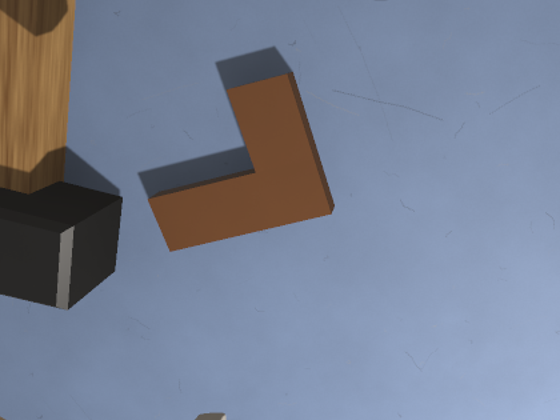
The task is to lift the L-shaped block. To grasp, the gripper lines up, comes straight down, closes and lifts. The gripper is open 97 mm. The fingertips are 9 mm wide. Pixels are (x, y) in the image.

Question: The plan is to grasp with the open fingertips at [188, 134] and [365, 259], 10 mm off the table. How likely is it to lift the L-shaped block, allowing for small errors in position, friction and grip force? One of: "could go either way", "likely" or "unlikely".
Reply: could go either way
